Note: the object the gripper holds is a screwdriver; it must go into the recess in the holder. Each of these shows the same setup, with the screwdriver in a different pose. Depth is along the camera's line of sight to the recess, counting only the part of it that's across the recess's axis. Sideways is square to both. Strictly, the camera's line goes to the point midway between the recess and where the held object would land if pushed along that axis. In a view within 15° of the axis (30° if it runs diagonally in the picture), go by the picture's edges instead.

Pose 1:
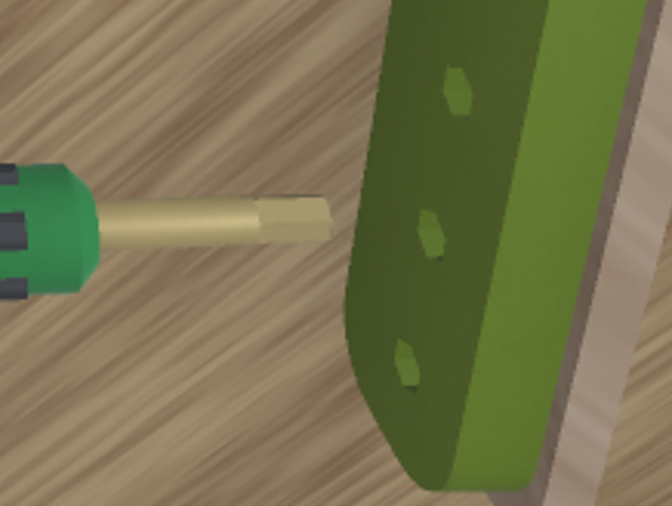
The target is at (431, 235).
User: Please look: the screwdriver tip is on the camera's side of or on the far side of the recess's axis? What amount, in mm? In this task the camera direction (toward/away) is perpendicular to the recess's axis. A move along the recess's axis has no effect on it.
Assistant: Far side, 3.5 mm
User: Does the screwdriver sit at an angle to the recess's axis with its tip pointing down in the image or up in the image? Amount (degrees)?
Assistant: Up, 1.5°
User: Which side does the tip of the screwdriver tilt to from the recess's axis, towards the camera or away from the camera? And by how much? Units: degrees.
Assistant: Towards, 1.3°
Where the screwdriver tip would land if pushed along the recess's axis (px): (414, 215)
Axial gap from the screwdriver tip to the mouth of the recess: 12.0 mm

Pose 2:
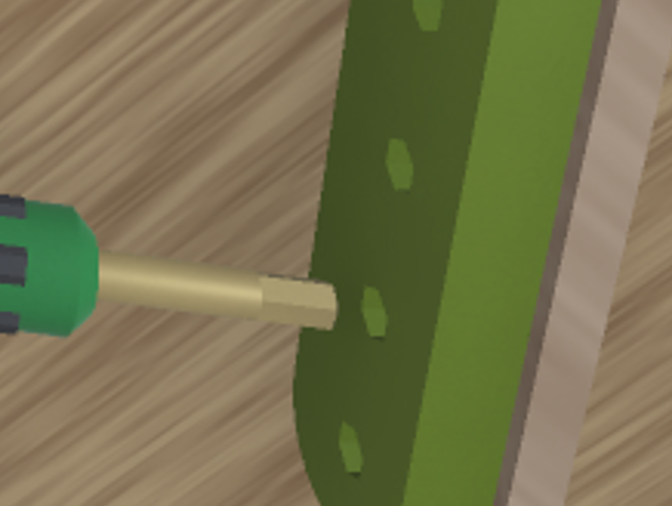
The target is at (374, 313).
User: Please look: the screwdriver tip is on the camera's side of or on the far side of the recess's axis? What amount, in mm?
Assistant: Far side, 6.1 mm
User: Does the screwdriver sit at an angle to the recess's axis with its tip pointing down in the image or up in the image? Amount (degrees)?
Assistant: Down, 5.9°
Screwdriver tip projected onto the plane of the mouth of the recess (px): (352, 305)
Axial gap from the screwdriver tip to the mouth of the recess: 3.0 mm

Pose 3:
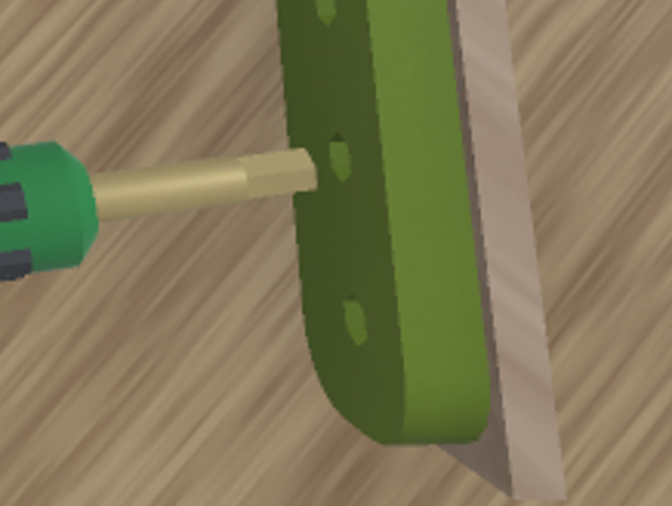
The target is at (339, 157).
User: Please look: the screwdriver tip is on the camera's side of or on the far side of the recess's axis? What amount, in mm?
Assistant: Camera's side, 3.2 mm
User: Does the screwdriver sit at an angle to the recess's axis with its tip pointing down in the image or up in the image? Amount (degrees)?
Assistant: Up, 6.6°
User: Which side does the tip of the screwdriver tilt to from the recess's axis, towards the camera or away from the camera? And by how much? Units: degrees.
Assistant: Away, 1.0°
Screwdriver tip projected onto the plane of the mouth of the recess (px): (351, 168)
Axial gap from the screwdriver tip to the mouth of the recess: 6.1 mm

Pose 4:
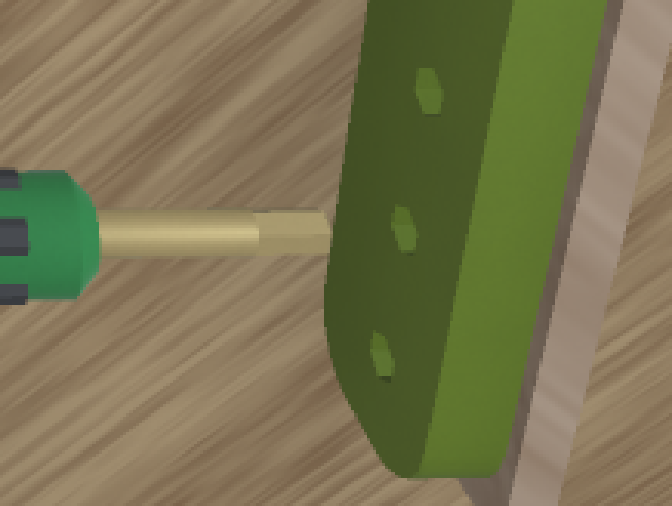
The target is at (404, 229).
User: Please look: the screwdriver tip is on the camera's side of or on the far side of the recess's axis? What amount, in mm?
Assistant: 0.0 mm
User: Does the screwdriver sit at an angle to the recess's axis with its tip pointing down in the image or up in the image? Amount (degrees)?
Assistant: 0.0°
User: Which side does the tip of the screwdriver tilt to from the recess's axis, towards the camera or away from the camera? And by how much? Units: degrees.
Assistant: 0.0°
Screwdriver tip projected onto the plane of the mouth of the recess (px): (404, 229)
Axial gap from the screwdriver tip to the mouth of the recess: 11.0 mm

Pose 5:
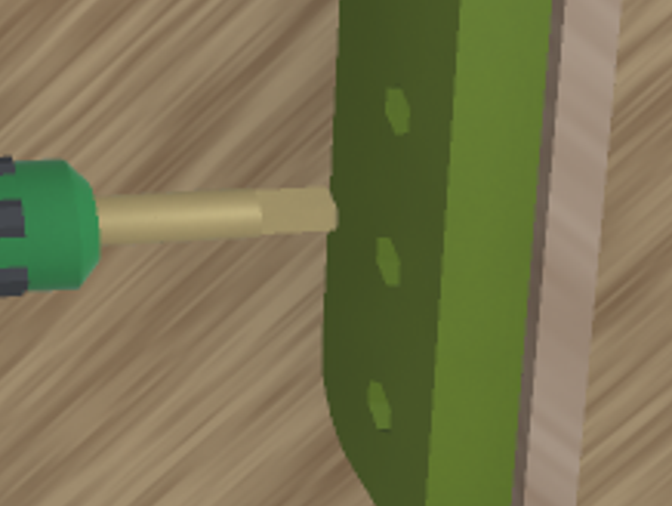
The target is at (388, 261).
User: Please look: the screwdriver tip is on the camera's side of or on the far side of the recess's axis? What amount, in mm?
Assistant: Camera's side, 3.8 mm
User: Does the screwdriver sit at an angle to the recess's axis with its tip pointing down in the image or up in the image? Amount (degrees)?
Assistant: Up, 2.2°
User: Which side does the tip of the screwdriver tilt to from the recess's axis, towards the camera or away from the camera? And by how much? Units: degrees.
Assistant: Towards, 2.1°
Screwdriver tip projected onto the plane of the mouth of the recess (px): (390, 207)
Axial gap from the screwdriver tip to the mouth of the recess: 8.2 mm

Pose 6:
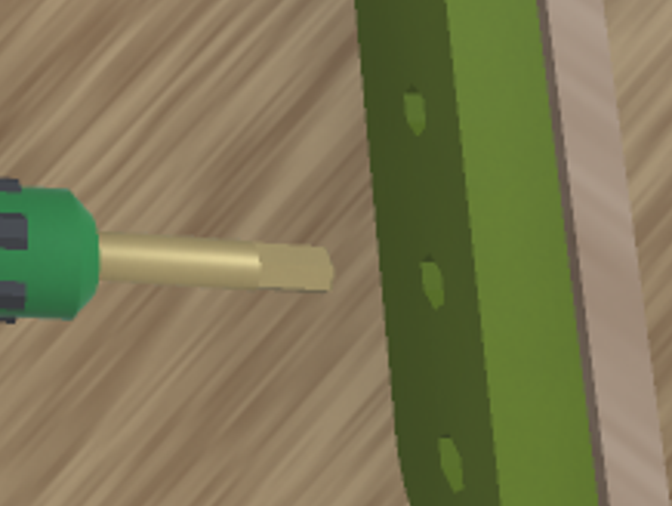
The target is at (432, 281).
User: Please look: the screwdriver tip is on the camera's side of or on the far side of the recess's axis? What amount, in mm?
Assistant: Far side, 3.8 mm
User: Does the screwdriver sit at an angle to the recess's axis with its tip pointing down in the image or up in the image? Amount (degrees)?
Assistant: Down, 3.0°
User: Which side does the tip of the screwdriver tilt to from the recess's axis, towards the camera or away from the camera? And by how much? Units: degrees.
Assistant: Away, 5.7°
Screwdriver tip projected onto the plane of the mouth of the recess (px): (419, 271)
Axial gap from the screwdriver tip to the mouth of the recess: 12.0 mm

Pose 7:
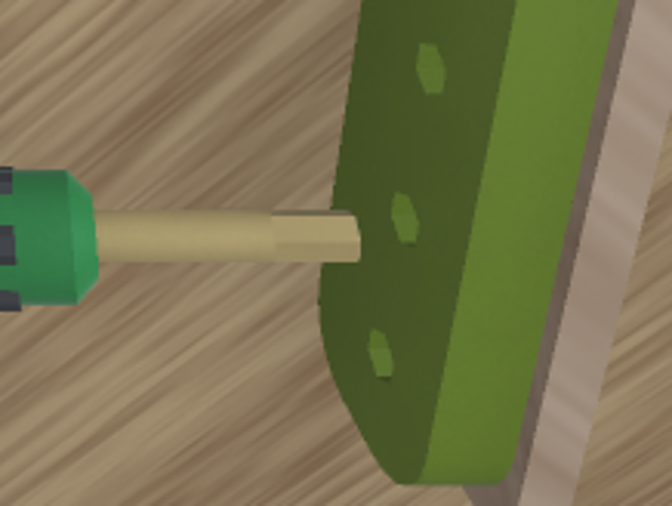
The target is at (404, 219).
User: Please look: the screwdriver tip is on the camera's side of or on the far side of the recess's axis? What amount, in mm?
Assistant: Camera's side, 1.3 mm
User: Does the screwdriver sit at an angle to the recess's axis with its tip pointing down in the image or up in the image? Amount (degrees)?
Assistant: Down, 0.4°
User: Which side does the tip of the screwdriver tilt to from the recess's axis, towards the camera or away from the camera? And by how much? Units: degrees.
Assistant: Towards, 11.0°
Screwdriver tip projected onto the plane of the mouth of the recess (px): (412, 234)
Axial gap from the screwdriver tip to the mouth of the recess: 7.2 mm

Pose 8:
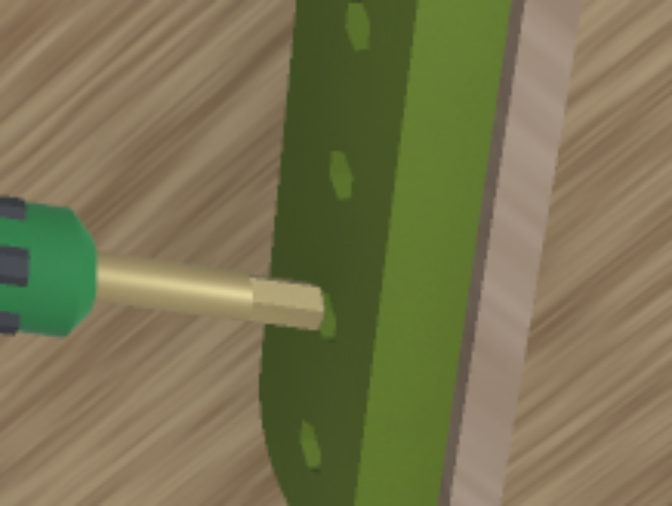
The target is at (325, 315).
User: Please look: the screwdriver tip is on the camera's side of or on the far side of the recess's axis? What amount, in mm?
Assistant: Camera's side, 1.1 mm
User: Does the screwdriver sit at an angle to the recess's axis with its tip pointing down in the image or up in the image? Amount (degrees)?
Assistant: Down, 7.8°
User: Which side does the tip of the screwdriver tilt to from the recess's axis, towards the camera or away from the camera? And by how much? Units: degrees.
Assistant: Away, 4.3°
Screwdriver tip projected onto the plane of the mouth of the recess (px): (326, 306)
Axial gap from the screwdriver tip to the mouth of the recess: 1.5 mm
